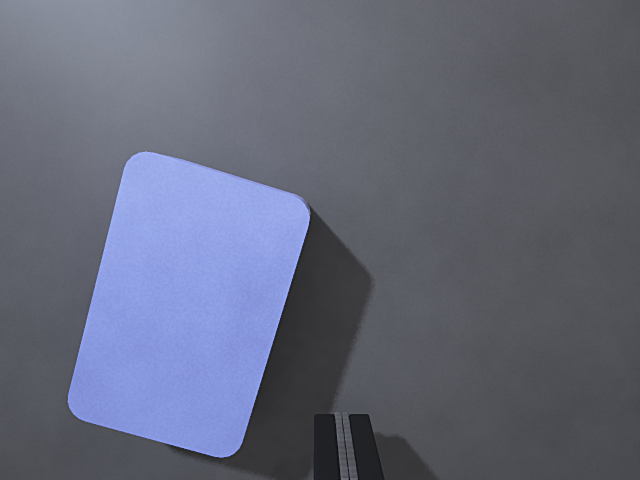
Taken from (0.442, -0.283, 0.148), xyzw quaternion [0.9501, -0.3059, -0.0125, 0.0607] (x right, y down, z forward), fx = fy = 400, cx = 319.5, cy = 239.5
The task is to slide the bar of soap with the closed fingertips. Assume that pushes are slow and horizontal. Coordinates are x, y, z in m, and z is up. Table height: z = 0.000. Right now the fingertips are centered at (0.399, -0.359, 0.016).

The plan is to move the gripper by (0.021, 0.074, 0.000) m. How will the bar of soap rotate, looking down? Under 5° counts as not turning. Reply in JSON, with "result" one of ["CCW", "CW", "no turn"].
{"result": "CCW"}
